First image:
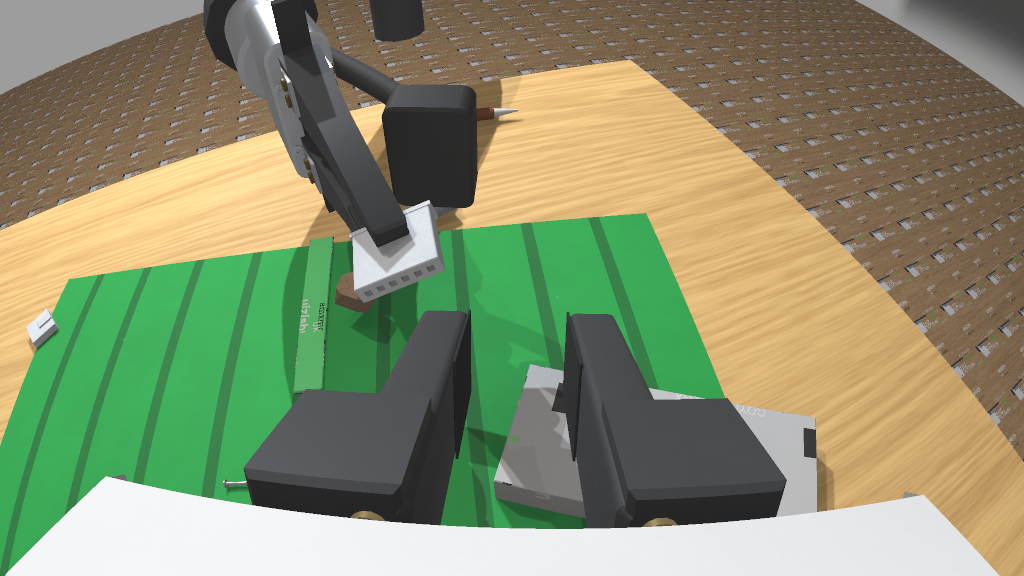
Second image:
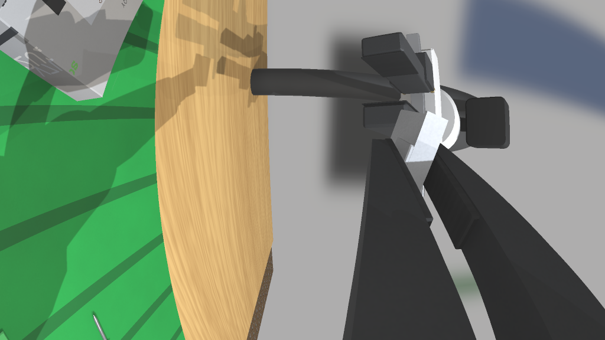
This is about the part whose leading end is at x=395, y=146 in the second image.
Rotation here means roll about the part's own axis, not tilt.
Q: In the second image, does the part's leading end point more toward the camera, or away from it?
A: Away

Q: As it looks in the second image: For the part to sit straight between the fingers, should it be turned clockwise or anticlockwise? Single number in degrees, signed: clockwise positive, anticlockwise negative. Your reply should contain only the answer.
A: -16
